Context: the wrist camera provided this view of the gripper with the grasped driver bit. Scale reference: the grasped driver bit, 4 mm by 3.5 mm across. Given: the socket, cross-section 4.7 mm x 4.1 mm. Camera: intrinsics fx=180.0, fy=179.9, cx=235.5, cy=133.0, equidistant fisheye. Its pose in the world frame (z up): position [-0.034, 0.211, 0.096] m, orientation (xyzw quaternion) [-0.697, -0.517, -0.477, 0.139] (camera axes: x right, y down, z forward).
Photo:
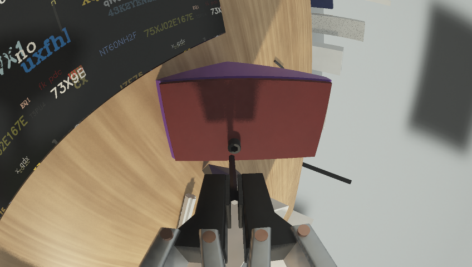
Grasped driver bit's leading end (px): [231, 156]
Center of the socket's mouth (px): [234, 149]
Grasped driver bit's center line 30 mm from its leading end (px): [234, 195]
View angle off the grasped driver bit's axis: 38.3°
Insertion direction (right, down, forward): [-0.03, -0.52, 0.85]
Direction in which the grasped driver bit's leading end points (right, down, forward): [-0.06, -0.51, 0.86]
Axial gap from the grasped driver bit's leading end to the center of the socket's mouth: 3.0 mm
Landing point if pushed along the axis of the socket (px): [231, 153]
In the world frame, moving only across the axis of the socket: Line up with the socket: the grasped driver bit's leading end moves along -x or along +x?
-x
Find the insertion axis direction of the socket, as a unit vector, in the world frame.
[0.00, 0.79, -0.61]
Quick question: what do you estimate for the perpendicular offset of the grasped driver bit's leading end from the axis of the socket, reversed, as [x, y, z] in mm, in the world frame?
[-3.6, 1.1, 1.4]
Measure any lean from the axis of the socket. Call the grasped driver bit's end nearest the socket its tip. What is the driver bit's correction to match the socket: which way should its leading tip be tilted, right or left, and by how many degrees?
Right, 1.8 degrees
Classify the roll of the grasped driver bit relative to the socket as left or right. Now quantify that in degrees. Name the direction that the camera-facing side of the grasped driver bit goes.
Unclear from this view: somewhere between 36.0° left and 8.0° right. A closer look or another angle would help.
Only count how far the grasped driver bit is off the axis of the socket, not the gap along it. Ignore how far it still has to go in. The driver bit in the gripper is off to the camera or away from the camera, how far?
Away from the camera, 3.6 mm.
